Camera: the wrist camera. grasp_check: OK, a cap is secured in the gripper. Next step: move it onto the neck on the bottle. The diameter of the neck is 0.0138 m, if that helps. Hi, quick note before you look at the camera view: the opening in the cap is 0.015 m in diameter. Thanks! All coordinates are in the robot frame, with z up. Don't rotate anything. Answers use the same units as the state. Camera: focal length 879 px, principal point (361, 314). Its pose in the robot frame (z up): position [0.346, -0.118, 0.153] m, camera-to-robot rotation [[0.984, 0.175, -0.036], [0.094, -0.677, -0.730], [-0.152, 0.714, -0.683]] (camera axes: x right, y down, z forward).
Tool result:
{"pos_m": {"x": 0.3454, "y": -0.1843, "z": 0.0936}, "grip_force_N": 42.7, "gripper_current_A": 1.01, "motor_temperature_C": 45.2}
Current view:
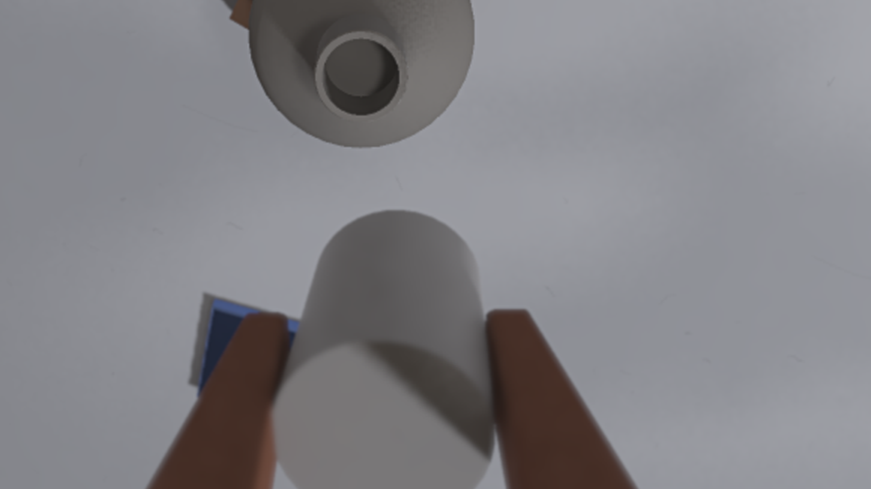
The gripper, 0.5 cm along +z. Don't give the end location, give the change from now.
{"x": 0.0000, "y": 0.0000, "z": 0.0050}
